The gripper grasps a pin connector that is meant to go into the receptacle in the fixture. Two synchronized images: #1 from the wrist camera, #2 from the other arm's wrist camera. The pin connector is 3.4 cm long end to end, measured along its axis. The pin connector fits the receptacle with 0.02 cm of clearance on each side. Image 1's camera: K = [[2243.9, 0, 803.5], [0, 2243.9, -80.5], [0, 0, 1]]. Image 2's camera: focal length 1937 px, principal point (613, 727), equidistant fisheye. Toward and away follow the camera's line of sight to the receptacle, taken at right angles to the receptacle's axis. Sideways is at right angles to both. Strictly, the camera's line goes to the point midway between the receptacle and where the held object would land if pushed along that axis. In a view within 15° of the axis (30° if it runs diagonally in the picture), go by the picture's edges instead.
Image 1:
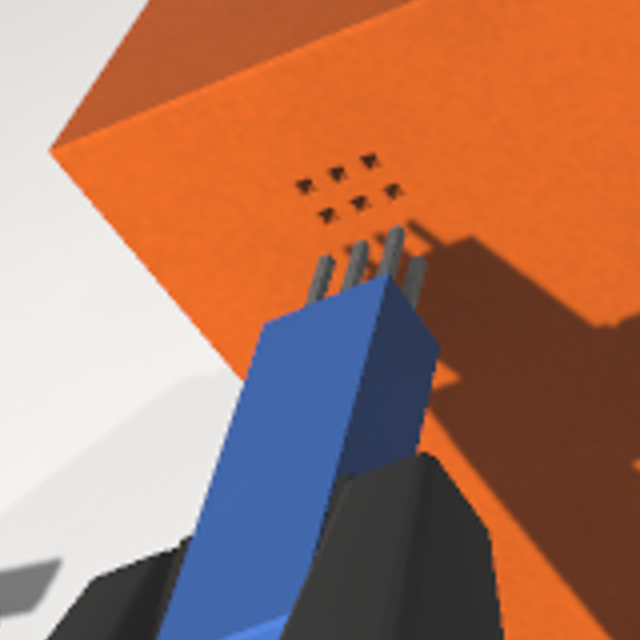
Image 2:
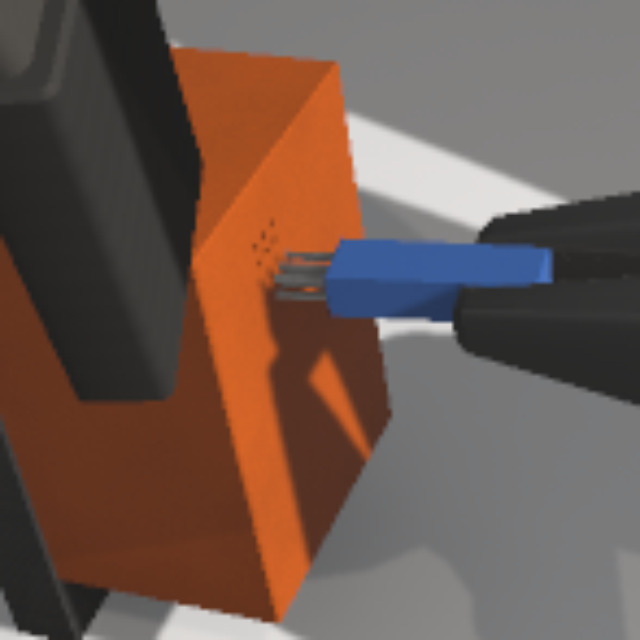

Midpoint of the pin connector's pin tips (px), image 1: (373, 260)
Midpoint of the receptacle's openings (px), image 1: (349, 190)
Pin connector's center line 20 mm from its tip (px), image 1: (311, 481)
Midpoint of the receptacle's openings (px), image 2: (265, 244)
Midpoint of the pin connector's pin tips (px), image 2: (281, 274)
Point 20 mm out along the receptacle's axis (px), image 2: (411, 264)
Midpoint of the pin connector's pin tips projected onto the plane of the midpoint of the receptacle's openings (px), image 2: (268, 273)
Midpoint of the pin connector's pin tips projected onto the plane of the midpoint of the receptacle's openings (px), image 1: (381, 242)
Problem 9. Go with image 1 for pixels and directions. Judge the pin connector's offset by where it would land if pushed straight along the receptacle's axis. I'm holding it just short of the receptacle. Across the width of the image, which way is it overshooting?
To the right.
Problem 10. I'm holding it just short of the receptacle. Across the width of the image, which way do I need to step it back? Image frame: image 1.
To the left.
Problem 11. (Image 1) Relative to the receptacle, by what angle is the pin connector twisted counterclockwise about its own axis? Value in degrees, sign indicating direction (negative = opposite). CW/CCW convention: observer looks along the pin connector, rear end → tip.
-3
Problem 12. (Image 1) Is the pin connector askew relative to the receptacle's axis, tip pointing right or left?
Left
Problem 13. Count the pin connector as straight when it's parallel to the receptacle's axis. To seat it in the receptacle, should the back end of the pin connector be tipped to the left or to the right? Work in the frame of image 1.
left
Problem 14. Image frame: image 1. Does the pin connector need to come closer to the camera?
Yes.
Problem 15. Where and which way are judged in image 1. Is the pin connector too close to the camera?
No.
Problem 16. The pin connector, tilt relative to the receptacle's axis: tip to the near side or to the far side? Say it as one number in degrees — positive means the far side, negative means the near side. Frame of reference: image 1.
7
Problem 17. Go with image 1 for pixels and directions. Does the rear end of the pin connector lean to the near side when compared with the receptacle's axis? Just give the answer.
Yes
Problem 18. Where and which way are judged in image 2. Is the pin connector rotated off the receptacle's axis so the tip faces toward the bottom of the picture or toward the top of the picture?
Down
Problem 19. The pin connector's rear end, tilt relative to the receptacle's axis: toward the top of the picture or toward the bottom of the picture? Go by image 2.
Up
